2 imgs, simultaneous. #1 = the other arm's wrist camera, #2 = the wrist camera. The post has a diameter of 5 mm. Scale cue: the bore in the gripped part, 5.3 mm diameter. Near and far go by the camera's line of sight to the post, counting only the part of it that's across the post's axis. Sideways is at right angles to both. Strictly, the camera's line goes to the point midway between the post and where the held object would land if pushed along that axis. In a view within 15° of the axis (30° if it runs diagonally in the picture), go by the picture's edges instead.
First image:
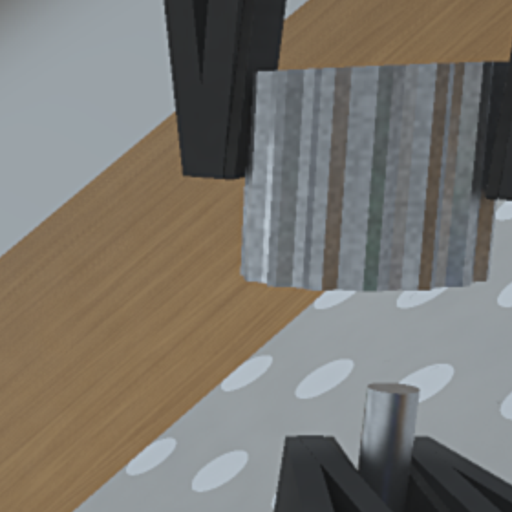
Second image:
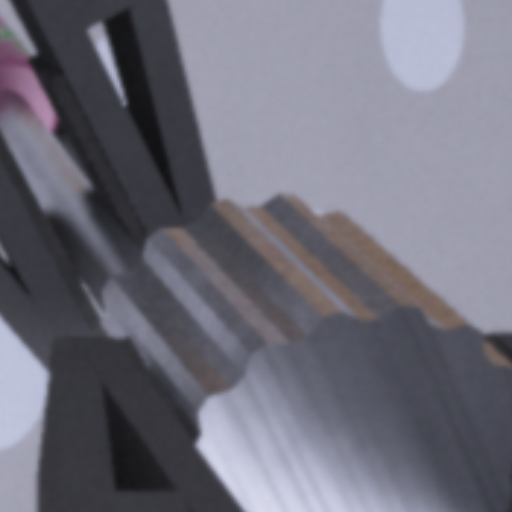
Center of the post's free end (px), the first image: (393, 388)
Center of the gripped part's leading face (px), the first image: (361, 275)
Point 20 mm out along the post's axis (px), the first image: (418, 184)
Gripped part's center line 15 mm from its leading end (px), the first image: (372, 117)
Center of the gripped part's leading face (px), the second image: (239, 344)
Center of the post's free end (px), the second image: (137, 303)
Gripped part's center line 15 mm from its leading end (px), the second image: (322, 438)
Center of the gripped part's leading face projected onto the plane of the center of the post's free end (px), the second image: (191, 283)
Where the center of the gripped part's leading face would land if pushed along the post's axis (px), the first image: (348, 386)

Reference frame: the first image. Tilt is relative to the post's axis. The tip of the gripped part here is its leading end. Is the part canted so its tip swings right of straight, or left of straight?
Right

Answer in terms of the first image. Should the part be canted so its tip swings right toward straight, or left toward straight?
Left

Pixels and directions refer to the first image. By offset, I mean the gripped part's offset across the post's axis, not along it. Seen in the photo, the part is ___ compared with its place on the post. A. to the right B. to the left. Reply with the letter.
B

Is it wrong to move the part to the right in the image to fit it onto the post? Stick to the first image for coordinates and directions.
No
